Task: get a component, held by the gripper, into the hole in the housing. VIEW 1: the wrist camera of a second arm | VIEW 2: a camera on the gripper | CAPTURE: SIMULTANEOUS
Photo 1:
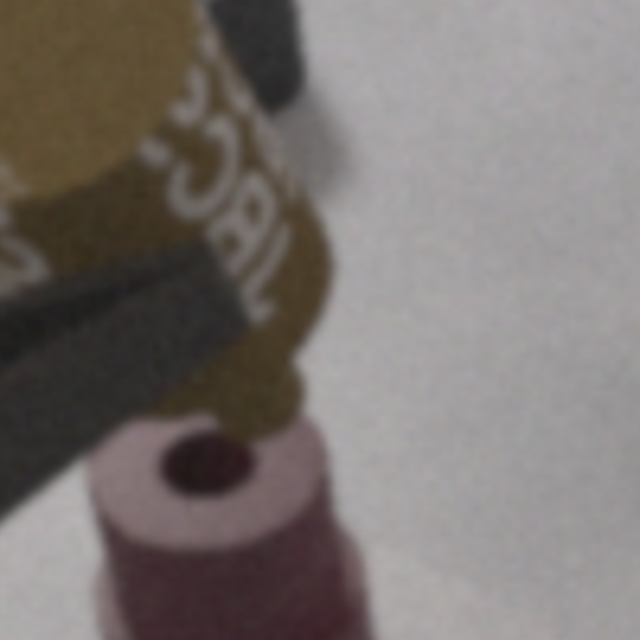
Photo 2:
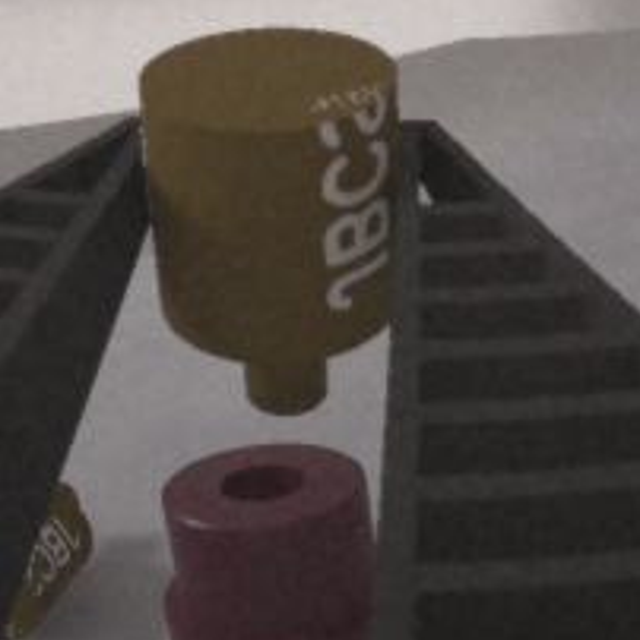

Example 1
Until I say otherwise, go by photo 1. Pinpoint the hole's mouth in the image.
[207, 463]
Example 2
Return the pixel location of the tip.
[261, 402]
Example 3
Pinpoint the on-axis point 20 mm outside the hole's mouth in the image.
[173, 289]
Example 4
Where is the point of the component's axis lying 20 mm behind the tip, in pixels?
[165, 254]
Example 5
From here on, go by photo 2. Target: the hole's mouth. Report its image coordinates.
[262, 482]
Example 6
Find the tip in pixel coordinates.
[287, 392]
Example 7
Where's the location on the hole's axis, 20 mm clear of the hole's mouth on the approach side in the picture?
[237, 324]
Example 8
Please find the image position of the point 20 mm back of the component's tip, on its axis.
[278, 253]
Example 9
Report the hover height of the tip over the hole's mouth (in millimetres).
9.0
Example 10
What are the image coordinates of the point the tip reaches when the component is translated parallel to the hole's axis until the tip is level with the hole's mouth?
[297, 459]
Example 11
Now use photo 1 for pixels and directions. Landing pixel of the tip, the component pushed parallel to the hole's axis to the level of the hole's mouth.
[274, 478]
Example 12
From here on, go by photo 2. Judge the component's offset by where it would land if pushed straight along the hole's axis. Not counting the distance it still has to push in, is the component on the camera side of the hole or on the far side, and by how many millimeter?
On the far side, 5.0 mm.
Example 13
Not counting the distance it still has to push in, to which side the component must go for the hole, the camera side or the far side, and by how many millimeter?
To the camera side, 5.0 mm.
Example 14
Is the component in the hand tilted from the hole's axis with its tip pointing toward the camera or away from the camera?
away
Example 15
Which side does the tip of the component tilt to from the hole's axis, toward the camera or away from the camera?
away
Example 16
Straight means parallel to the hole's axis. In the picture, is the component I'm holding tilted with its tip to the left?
Yes
